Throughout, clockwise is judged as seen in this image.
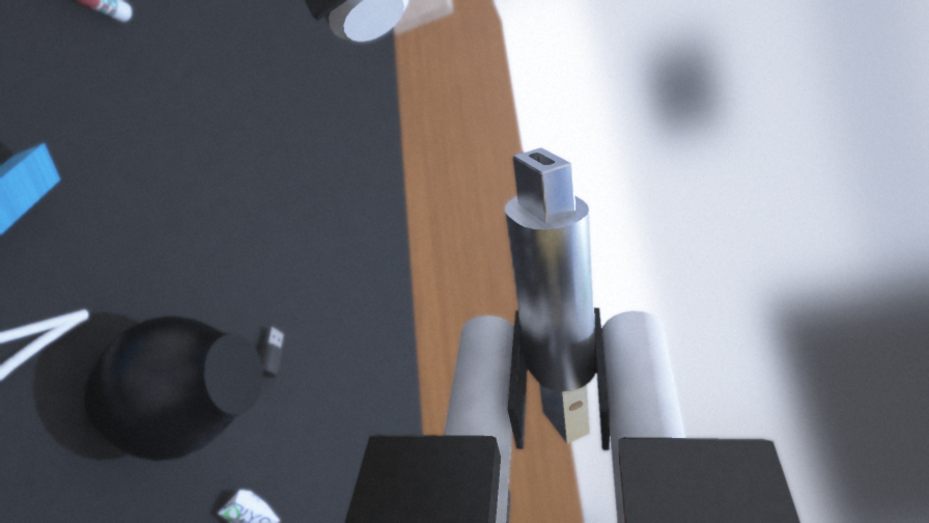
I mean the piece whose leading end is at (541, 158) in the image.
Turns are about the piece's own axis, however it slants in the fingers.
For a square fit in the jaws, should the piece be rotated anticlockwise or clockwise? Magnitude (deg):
31° clockwise
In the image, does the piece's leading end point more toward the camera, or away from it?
Toward
